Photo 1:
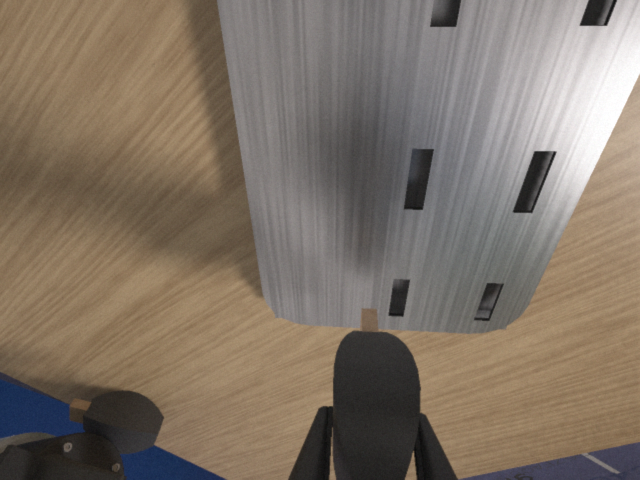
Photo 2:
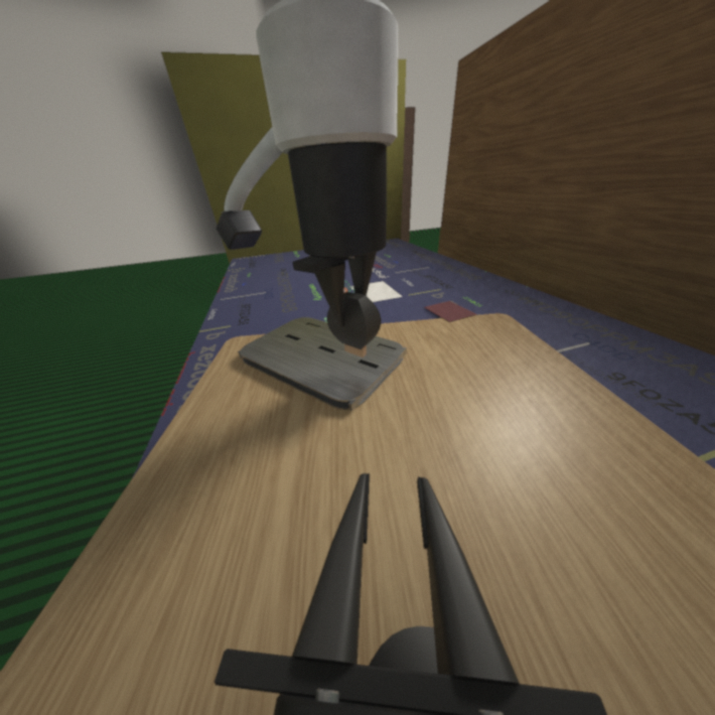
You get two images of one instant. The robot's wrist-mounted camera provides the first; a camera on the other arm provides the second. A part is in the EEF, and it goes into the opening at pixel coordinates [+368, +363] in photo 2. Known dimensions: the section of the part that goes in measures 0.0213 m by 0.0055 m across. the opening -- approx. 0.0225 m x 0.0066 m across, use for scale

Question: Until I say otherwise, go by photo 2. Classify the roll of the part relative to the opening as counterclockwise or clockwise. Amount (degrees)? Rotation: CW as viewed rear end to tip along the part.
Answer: 0°
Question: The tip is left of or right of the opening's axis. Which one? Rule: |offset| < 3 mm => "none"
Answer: left
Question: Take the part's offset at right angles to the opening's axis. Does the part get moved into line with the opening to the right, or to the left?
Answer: right
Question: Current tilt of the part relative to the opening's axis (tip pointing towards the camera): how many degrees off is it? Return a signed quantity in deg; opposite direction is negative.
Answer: 0
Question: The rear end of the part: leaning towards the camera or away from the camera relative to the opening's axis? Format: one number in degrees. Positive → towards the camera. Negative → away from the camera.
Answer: 0
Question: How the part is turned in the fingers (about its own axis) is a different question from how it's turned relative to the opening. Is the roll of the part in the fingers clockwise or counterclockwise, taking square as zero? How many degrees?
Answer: 0°
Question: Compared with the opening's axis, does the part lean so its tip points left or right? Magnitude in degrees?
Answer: 1° left
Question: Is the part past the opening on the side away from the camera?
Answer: No
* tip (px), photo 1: [367, 326]
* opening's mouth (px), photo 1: [398, 298]
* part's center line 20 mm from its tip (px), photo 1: [369, 374]
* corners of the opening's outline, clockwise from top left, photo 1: [393, 278], [410, 279], [403, 316], [388, 316]
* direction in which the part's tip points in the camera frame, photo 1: [0.07, -0.62, 0.78]
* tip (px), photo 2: [355, 353]
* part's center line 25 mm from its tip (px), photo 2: [354, 329]
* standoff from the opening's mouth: 19.4 mm
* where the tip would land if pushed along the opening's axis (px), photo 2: [356, 369]
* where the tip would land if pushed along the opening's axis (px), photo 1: [366, 289]
